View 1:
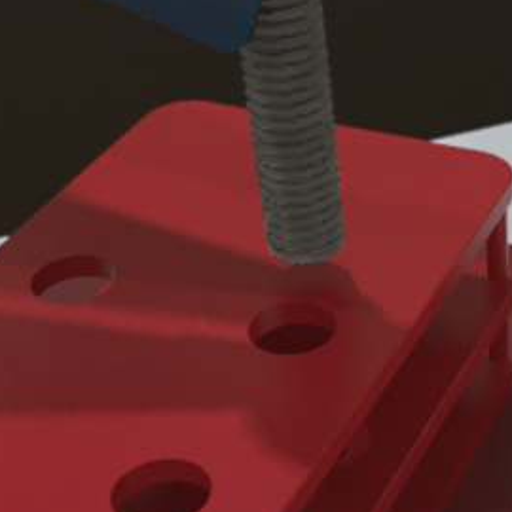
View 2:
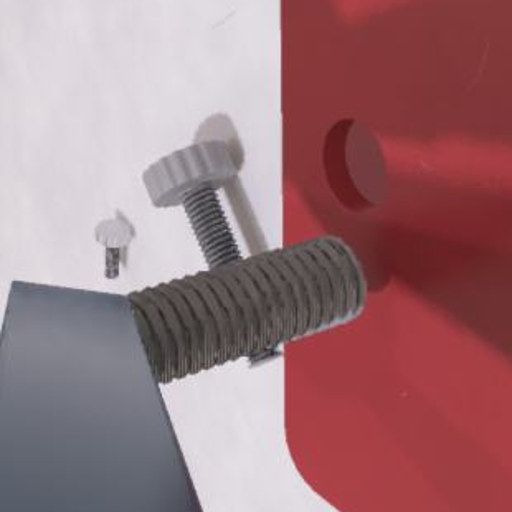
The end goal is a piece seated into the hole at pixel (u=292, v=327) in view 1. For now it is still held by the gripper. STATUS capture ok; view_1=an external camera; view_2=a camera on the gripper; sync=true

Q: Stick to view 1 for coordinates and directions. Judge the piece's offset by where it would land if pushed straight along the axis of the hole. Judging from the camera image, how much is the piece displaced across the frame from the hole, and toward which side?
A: 4.9 mm toward the right
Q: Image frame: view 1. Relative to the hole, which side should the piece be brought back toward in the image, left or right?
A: Left
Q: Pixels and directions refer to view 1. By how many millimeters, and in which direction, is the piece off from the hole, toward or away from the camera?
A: 17.7 mm away from the camera
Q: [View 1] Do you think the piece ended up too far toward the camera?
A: No
